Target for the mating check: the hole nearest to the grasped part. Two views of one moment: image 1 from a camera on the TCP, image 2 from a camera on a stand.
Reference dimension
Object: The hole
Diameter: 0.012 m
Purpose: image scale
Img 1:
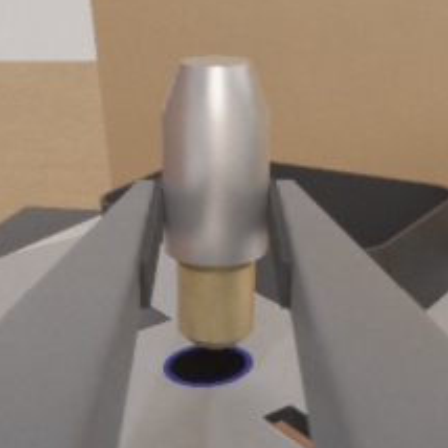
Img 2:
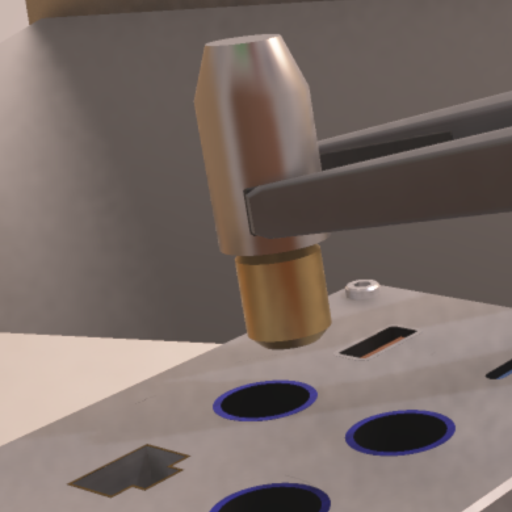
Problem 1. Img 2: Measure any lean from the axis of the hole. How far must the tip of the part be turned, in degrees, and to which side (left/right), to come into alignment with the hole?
2 degrees, left

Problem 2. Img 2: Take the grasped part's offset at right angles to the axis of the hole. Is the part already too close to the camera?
No

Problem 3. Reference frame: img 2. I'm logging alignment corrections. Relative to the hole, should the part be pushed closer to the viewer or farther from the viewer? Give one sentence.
It should be pushed closer to the viewer.

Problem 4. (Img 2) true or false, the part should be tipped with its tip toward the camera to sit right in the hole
false

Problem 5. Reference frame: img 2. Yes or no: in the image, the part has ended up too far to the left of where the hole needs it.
No

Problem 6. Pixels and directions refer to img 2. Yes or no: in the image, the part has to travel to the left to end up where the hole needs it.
Yes
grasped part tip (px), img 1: (215, 336)
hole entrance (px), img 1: (208, 364)
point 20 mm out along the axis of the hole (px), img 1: (197, 244)
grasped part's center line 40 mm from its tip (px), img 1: (215, 67)
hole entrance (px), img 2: (265, 400)
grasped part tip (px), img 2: (291, 340)
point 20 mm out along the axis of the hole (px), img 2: (247, 259)
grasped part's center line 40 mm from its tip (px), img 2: (243, 46)
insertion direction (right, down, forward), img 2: [0.05, 0.94, 0.33]
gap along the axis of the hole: 7.2 mm
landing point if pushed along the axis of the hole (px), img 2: (297, 388)
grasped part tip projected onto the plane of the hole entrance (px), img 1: (219, 379)

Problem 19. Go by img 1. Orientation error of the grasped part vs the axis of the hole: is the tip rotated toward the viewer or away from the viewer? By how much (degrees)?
toward, 1°
